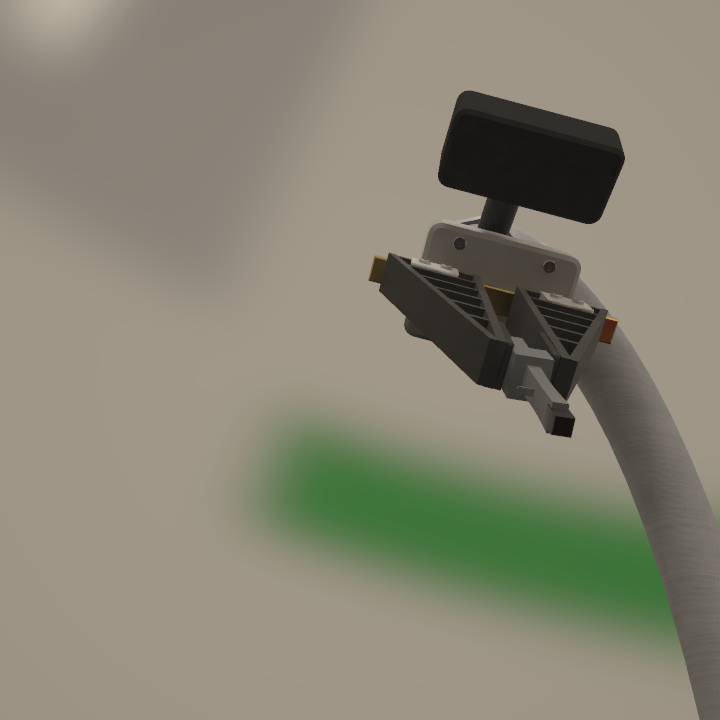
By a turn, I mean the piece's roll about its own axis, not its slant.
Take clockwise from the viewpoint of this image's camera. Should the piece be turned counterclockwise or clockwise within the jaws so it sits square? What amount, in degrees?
Clockwise, 5 degrees
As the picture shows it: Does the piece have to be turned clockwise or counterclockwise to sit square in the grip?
Clockwise
